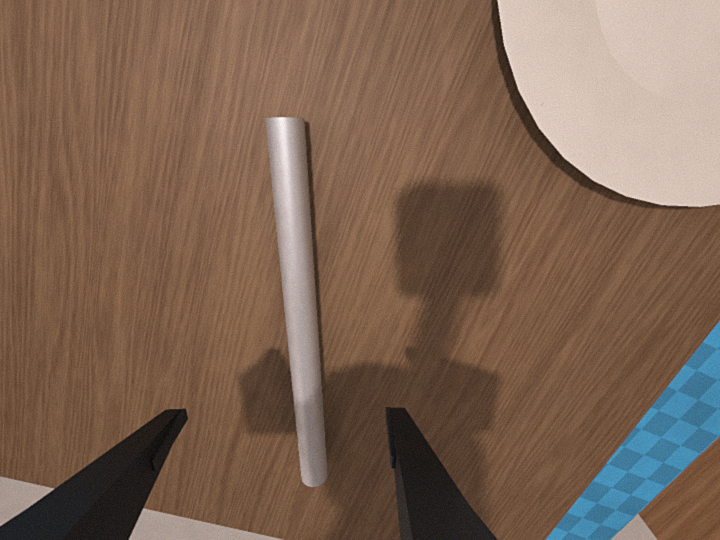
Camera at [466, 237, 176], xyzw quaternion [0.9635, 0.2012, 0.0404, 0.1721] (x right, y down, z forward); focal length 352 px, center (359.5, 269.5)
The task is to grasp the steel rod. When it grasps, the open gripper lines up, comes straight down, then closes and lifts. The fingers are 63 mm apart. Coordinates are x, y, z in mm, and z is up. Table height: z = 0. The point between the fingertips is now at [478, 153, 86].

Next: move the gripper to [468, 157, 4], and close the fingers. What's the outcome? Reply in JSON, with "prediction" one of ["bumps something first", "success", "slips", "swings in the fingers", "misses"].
{"prediction": "success"}

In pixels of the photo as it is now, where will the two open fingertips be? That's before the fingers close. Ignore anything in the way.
[241, 288] and [360, 288]

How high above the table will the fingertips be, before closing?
4 mm

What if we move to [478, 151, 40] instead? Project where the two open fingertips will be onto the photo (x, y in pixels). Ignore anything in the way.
[233, 341] and [375, 340]

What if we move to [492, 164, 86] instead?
[241, 400] and [442, 399]
